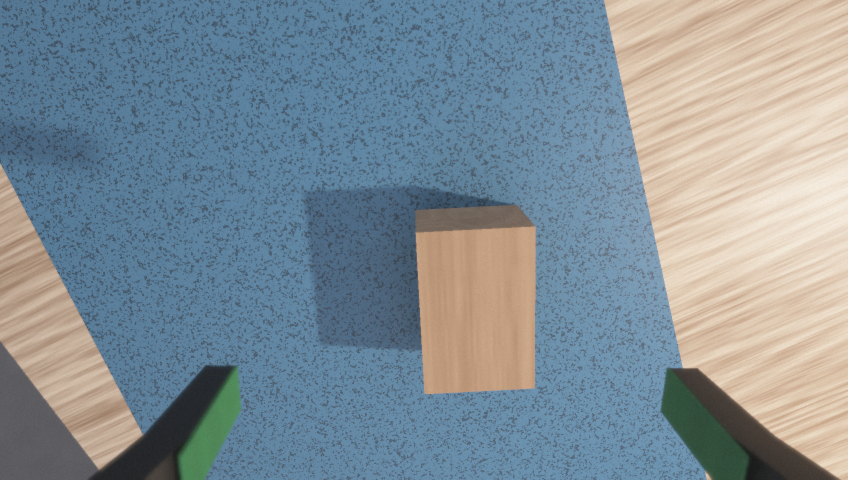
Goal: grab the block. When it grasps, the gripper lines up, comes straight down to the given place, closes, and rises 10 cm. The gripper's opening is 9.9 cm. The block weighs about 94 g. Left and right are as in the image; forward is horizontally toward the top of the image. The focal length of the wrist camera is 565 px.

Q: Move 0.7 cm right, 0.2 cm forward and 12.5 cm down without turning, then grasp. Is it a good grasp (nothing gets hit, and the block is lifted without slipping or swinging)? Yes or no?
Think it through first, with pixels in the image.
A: Open fingertips: [337, 237] and [559, 239]
Their height above the table: 2.5 cm
Way in: clear.
The fingers overlap it by 1.8 cm from their tips.
Width at the pads: 5.1 cm
Once gripped, the pads press on it about 5° from head-on.
Weight: about 94 g
Center of mass: [472, 295], 2.8 cm horizontally from the middle of where it's gripped
The pads can hold that.
Answer: Yes

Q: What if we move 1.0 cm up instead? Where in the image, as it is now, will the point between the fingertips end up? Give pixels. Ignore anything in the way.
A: [456, 413]
